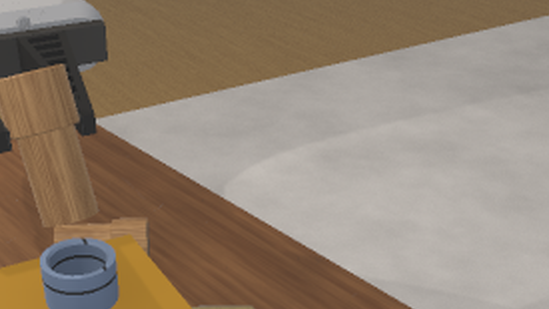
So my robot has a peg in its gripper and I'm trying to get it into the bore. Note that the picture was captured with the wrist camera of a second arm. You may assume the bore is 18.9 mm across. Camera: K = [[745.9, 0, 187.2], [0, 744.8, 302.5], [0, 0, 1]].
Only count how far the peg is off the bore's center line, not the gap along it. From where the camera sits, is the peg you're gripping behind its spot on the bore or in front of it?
Behind
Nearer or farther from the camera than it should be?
farther
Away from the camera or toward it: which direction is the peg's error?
Away from the camera.
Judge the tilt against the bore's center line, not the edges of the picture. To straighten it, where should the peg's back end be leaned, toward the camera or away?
It should be leaned toward the camera.
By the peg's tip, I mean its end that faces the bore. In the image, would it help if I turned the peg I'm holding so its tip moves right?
No
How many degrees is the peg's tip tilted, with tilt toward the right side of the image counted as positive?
9°
